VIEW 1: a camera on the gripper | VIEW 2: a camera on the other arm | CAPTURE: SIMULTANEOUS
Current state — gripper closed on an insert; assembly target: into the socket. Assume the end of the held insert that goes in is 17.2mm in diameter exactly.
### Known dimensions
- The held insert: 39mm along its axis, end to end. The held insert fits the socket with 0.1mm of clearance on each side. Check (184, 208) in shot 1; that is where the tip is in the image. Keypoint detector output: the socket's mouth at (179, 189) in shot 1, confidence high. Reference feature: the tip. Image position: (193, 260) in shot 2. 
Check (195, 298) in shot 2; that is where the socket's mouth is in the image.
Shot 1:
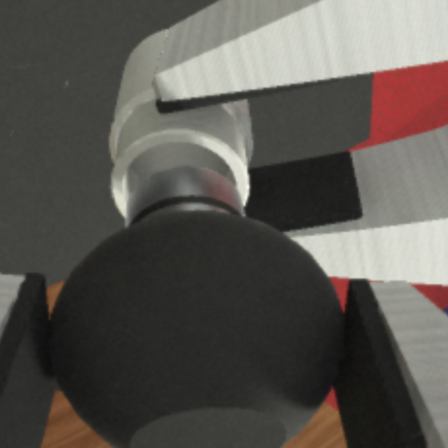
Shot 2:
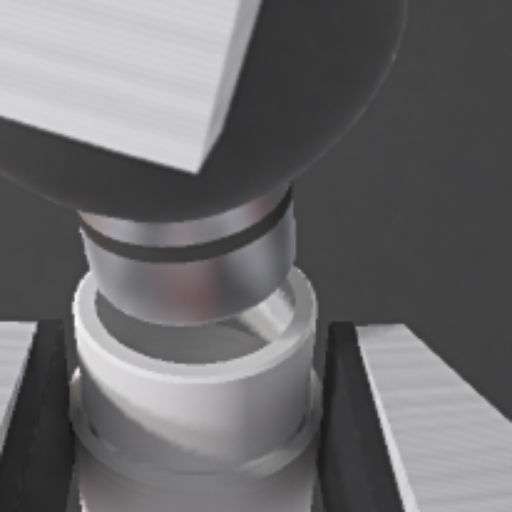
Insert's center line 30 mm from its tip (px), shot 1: (201, 380)
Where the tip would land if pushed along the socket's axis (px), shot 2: (193, 303)
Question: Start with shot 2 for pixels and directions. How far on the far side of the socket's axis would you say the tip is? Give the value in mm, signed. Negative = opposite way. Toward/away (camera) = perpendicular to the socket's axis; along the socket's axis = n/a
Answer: -1
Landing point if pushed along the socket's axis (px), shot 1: (184, 189)
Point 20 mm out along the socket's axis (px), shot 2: (195, 93)
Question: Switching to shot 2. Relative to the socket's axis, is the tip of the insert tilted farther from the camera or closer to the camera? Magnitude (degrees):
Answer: Farther, 3 deg
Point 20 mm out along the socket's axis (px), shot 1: (176, 279)
